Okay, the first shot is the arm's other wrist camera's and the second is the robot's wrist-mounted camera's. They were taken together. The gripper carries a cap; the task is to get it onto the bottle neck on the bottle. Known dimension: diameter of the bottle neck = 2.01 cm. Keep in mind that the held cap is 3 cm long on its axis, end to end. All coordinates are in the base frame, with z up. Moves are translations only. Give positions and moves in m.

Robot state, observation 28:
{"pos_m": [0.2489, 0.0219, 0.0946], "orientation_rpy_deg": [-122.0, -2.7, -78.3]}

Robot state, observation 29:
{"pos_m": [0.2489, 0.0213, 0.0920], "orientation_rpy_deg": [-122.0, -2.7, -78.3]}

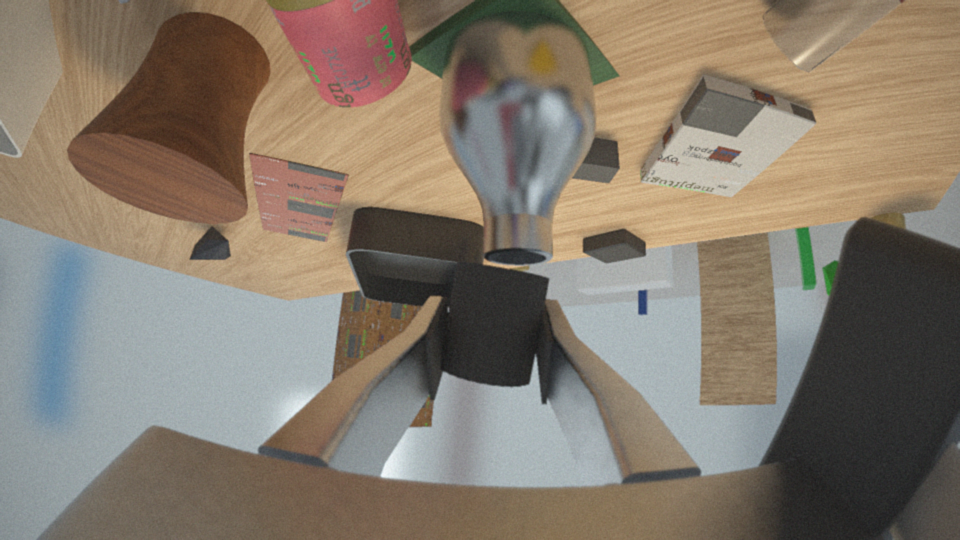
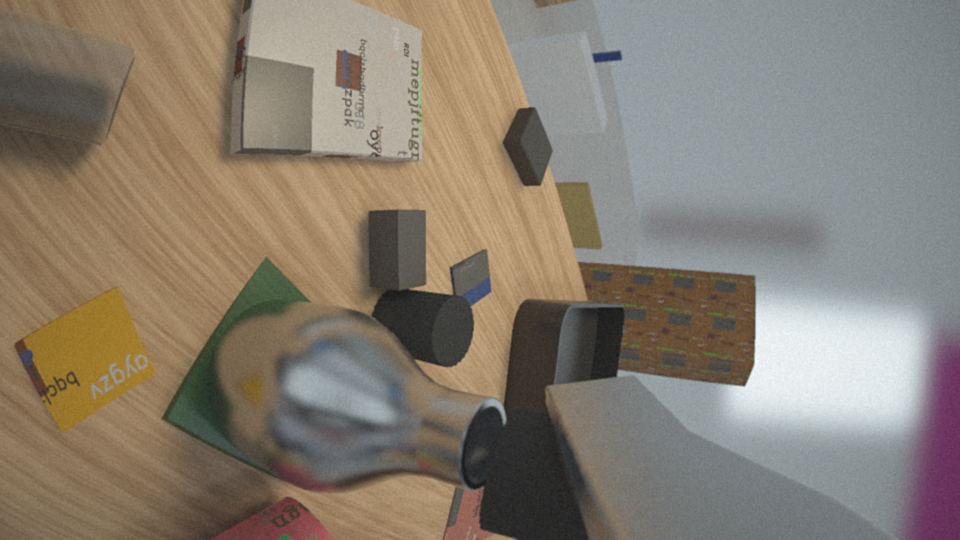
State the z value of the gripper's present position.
0.0920

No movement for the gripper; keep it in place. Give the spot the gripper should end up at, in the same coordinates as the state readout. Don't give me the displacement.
[0.2489, 0.0213, 0.0920]
